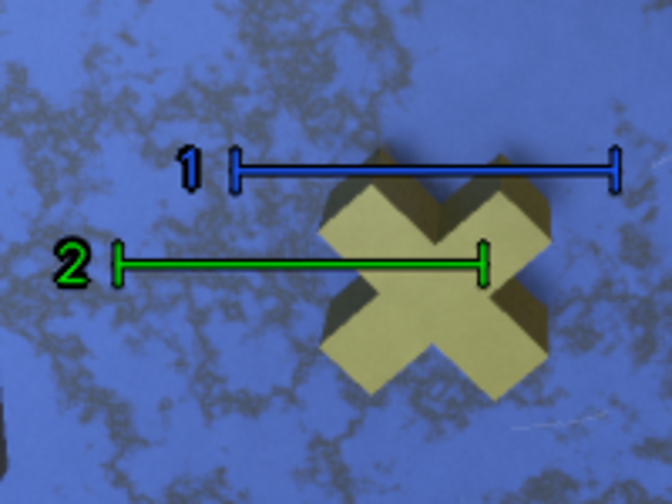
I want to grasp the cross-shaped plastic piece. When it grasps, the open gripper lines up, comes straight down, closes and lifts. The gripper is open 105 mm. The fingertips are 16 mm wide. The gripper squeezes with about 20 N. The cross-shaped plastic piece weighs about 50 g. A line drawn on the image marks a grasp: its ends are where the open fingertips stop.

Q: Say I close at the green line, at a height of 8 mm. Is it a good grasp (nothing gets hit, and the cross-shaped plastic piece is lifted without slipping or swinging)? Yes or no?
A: No
